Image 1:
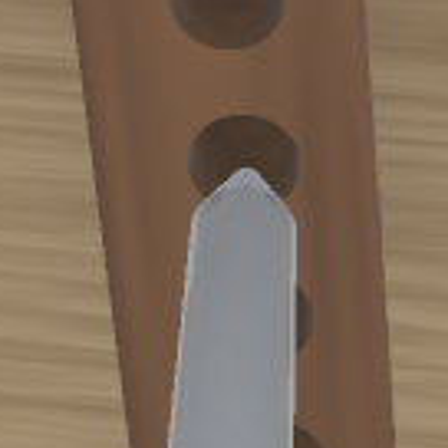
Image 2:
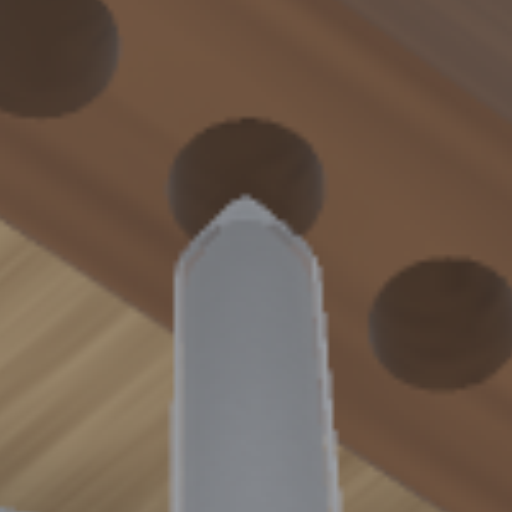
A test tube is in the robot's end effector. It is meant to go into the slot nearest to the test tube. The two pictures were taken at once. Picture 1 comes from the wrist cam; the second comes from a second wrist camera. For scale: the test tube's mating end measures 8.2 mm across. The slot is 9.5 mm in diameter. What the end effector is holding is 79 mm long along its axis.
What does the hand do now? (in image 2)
It's lined up and straight, so slide it straight in.
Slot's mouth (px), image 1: [244, 164]
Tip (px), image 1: [246, 178]
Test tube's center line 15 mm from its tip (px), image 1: [240, 292]
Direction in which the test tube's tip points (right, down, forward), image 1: [0.06, -0.34, 0.94]
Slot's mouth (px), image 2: [246, 189]
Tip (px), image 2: [245, 213]
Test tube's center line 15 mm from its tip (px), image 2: [250, 364]
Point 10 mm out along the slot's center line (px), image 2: [250, 283]
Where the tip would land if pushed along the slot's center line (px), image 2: [244, 193]
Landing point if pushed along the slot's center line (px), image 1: [247, 163]
